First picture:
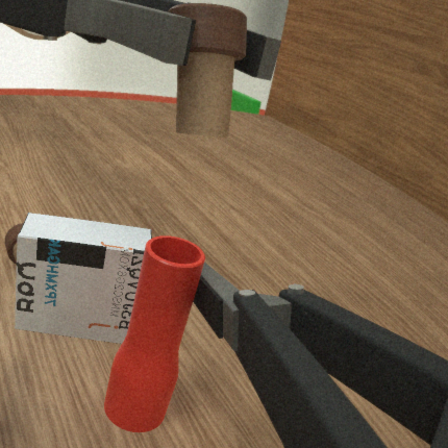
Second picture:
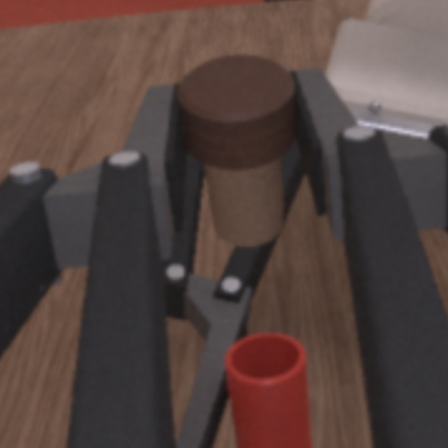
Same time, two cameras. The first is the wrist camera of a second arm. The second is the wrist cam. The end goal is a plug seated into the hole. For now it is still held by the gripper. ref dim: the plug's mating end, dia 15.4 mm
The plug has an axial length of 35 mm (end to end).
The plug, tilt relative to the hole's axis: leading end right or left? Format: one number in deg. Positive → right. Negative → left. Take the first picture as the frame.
8
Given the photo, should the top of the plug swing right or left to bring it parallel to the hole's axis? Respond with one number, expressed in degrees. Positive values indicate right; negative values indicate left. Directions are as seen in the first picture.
8
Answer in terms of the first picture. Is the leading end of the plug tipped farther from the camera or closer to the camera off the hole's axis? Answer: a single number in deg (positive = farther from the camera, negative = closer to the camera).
-10
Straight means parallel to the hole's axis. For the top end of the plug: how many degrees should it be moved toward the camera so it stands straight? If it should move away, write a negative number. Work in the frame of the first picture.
+10°
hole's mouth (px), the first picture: (175, 250)
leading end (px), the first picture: (202, 134)
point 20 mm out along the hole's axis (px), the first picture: (189, 190)
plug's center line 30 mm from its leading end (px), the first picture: (207, 27)
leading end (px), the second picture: (248, 222)
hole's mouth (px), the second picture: (265, 356)
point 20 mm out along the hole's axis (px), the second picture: (257, 286)
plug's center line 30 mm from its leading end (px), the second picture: (237, 104)
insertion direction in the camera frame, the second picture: [0.10, 0.92, 0.39]
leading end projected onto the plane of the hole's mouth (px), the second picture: (262, 358)
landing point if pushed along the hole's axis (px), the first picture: (176, 249)
